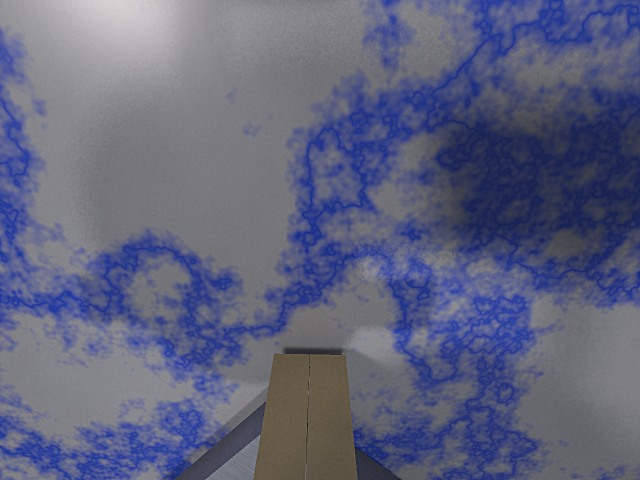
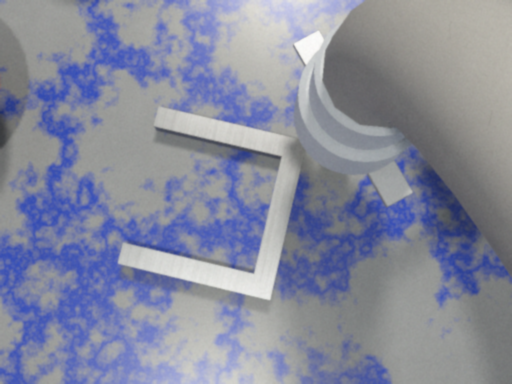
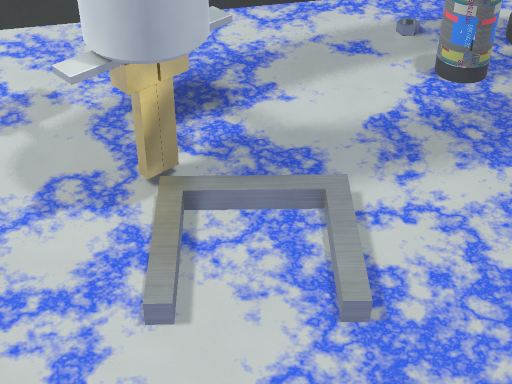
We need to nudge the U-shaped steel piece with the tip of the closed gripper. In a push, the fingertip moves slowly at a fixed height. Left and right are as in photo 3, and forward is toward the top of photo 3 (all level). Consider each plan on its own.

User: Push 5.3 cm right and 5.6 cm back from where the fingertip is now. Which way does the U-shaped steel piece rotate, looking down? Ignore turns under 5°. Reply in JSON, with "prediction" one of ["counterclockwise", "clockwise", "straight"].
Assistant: {"prediction": "counterclockwise"}

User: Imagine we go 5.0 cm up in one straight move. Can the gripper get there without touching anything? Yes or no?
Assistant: Yes

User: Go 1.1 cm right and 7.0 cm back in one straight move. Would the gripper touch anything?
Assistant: Yes.

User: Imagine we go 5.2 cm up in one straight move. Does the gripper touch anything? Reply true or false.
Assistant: false

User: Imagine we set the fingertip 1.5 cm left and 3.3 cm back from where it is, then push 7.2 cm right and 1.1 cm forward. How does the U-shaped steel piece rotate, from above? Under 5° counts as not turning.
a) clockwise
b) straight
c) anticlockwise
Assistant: a

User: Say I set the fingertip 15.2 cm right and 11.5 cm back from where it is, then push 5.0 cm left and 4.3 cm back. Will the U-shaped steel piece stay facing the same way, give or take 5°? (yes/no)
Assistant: no

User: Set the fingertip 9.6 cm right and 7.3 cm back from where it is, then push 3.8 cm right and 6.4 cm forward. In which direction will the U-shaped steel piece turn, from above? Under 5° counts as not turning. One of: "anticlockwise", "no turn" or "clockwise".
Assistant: anticlockwise

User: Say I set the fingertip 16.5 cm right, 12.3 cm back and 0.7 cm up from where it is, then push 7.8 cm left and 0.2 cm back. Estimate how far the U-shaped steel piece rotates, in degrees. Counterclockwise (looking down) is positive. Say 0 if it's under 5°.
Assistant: -25

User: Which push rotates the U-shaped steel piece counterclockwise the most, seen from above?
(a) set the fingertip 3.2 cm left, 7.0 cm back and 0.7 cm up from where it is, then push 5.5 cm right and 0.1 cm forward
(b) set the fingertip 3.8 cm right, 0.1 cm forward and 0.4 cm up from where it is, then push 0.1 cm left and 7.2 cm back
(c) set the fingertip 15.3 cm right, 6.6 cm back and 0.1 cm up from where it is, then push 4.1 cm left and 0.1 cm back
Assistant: (b)
